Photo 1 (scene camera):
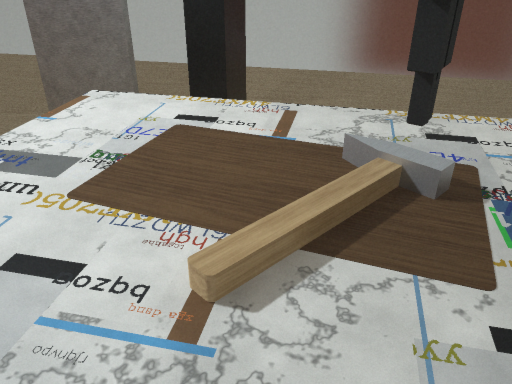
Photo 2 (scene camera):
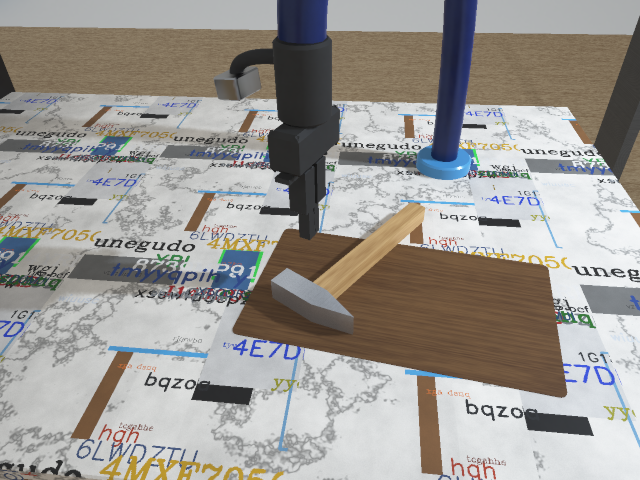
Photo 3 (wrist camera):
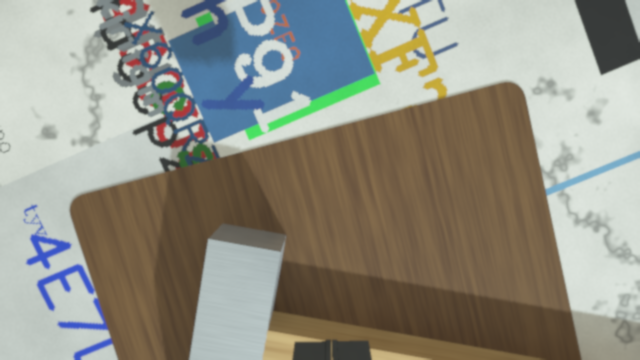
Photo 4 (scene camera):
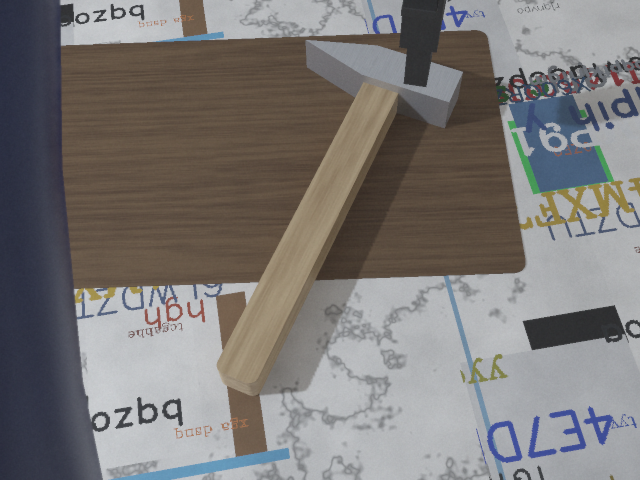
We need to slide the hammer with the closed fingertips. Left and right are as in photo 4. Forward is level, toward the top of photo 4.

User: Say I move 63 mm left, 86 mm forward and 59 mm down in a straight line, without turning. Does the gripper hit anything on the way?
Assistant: Yes
